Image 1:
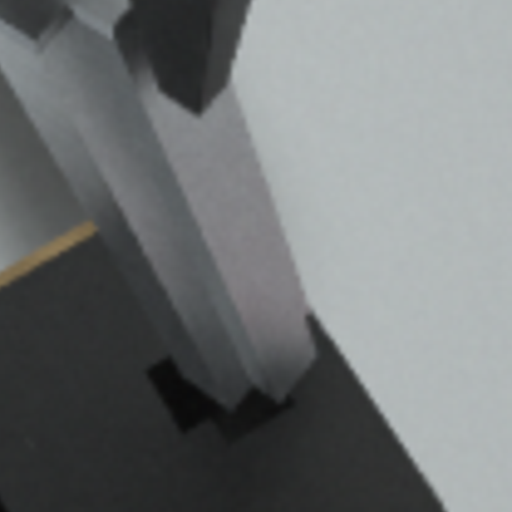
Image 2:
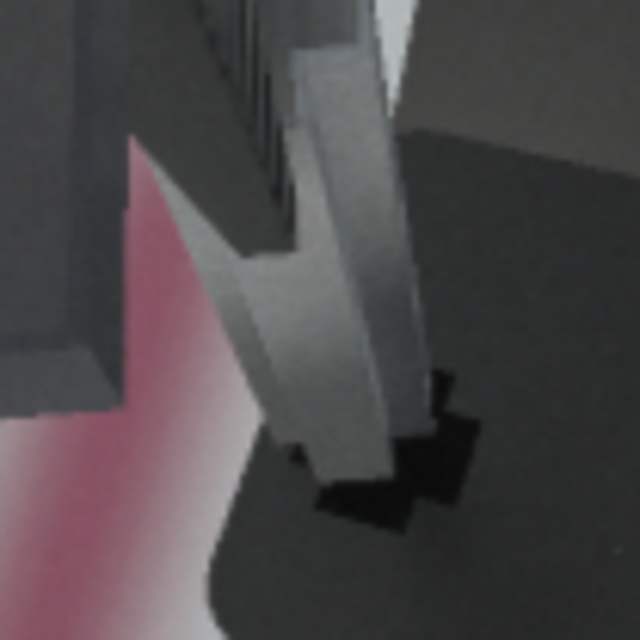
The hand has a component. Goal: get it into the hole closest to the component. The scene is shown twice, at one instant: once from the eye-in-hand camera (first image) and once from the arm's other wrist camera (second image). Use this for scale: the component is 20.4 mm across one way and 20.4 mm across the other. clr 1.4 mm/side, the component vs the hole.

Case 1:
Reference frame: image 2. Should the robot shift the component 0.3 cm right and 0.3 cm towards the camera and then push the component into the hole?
No. Swing the component's tail end 5° away from the camera, pivoting on its tip. Turn it 21° clockwise, as seen from its tail end. Then make that move, and slide it straight in.
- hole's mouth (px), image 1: [224, 365]
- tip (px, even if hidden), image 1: [248, 345]
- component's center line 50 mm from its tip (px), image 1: [186, 211]
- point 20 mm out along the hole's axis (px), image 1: [213, 323]
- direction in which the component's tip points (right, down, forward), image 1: [0.21, 0.46, 0.86]
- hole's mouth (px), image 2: [385, 441]
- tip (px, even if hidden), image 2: [352, 404]
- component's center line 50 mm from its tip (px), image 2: [314, 272]
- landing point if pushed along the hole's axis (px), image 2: [358, 423]
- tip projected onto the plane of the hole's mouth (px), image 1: [251, 359]
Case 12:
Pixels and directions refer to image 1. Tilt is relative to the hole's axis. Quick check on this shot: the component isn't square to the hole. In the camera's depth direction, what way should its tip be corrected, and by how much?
Away from the camera, 3°
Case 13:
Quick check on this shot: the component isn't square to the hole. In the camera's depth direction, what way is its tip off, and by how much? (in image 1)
Toward the camera, 3°
